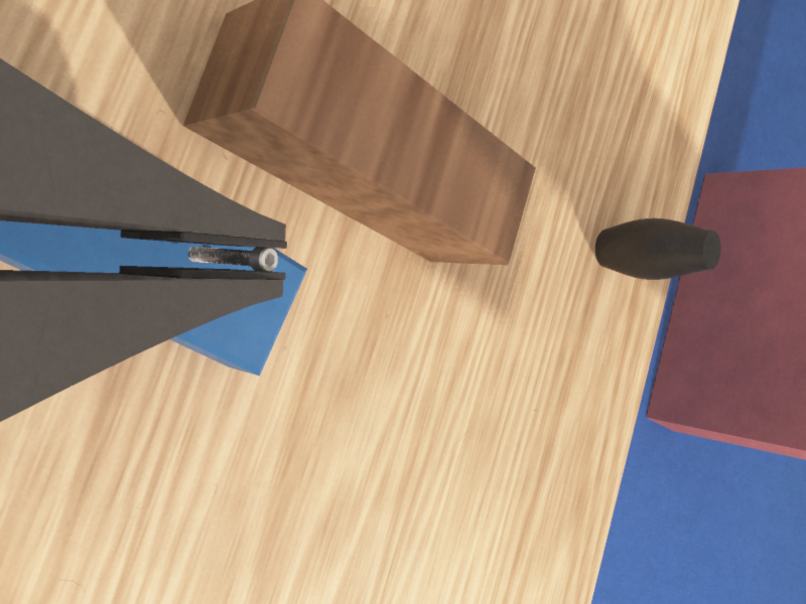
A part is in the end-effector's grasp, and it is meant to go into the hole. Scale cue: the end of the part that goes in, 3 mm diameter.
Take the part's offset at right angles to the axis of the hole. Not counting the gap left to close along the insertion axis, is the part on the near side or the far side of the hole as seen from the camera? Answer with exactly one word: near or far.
near

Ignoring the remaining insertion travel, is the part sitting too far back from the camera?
No.

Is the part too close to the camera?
Yes.

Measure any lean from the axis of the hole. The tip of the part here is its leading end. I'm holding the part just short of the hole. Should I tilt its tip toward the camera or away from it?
Away from the camera.

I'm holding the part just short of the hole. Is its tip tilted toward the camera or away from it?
Toward the camera.

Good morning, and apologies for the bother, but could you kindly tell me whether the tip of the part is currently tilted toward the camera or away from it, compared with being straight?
Toward
